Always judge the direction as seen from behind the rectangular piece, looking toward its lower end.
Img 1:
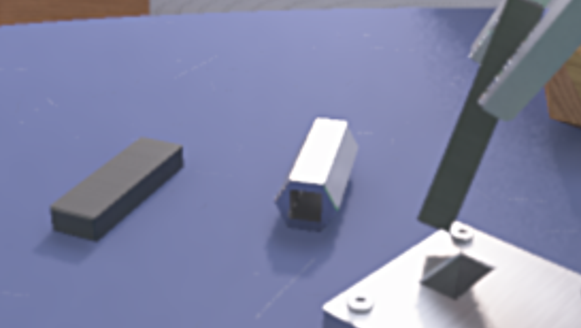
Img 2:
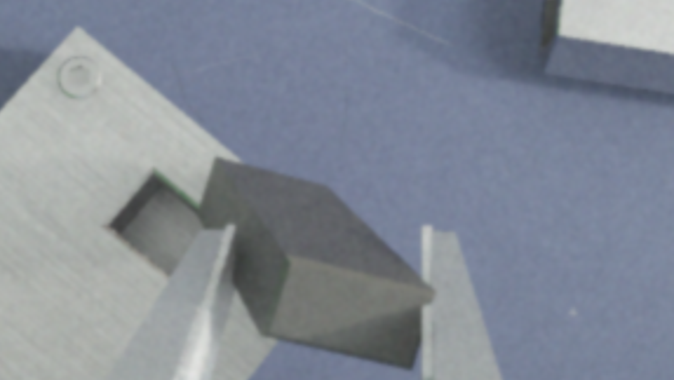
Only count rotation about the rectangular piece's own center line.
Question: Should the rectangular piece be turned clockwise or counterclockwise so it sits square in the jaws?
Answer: Counterclockwise
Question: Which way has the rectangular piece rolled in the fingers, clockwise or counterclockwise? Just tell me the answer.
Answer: Clockwise
